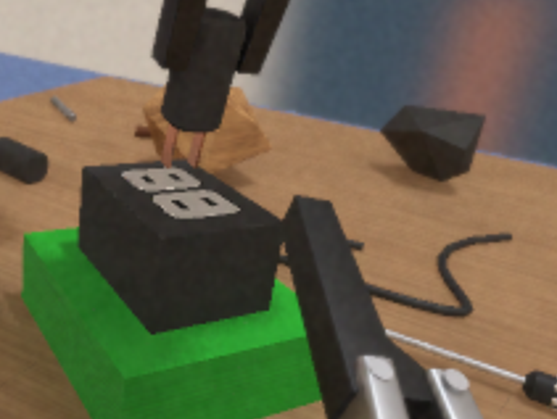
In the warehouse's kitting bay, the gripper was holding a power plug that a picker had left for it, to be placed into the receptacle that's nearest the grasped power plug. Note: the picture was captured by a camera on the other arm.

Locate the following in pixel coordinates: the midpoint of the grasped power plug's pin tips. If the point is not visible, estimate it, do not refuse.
[178, 165]

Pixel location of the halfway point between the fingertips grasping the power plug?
[206, 65]

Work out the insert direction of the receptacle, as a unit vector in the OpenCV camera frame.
[-0.09, 0.93, 0.36]

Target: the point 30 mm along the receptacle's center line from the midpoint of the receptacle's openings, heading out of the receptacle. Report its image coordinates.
[169, 107]

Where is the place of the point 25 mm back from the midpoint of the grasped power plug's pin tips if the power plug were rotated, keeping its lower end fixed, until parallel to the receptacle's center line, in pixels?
[185, 106]

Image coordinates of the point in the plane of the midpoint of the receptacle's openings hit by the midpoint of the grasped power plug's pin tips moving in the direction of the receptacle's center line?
[177, 176]

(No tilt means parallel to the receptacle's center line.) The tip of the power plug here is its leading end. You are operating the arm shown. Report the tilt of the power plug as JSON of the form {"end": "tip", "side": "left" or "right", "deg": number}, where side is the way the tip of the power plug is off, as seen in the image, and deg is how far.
{"end": "tip", "side": "left", "deg": 6}

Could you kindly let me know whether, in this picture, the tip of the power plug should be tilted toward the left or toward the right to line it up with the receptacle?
The tip should be tilted toward the right.

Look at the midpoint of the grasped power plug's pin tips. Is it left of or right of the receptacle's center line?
Right

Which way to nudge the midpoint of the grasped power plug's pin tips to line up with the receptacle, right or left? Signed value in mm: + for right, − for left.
-6.5

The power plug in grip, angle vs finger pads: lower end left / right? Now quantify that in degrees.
0°

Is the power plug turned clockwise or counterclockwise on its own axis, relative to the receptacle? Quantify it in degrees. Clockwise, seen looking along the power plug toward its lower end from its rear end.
Can't tell exactly from this view: somewhere between 30° clockwise and 6° counterclockwise. I'd look again from closer, or from another side.

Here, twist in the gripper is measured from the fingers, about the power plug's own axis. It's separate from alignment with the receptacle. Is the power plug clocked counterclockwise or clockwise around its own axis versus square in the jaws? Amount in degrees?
Unclear from this view: somewhere between 8° clockwise and 28° counterclockwise. I'd look again from closer, or from another side.

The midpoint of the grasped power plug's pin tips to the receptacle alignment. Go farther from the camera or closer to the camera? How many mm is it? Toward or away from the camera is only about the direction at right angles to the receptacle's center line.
Hard to tell from this view: probably between 15.0 mm closer and 1.0 mm closer. I'd look again from closer, or from another side.

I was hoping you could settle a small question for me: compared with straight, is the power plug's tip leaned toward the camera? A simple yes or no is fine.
No

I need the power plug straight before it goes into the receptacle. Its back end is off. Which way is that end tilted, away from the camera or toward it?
Toward the camera.
